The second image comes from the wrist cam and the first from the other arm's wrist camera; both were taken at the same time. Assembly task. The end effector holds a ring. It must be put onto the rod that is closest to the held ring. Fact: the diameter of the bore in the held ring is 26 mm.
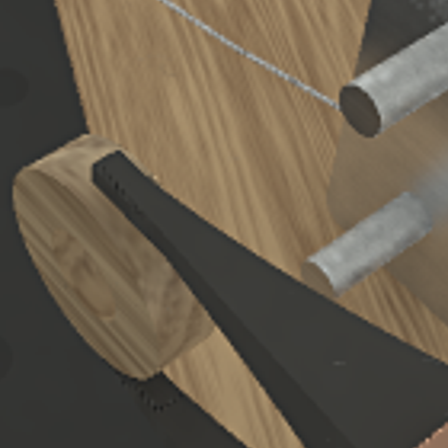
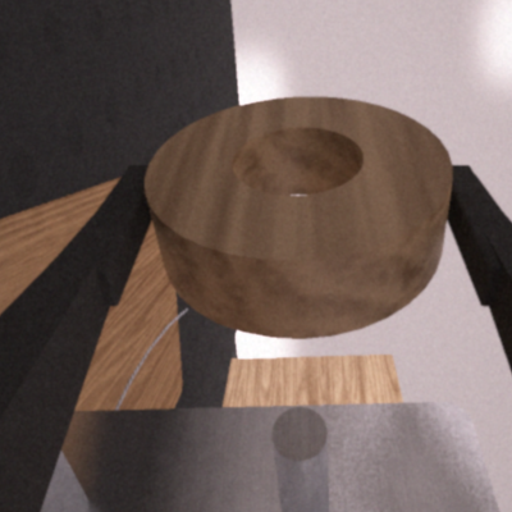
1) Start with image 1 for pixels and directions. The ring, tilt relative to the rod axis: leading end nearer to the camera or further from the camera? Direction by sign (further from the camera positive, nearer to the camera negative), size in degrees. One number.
0
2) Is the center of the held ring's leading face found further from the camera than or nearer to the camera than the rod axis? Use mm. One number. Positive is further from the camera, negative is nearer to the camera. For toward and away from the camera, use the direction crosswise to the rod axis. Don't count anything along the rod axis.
-3.2
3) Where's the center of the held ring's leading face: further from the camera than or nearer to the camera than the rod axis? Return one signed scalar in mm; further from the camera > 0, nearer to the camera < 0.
-3.2
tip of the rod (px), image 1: (359, 110)
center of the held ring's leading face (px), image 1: (140, 239)
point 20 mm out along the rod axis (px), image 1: (307, 143)
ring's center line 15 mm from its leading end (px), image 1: (92, 269)
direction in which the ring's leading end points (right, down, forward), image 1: [0.77, -0.49, 0.40]
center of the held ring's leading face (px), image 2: (301, 228)
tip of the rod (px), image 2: (299, 432)
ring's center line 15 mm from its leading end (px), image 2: (298, 170)
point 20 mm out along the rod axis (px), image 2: (296, 392)
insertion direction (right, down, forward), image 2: [0.04, 0.84, 0.54]
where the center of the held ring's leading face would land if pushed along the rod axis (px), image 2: (312, 432)
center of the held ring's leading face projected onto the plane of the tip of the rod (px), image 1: (361, 101)
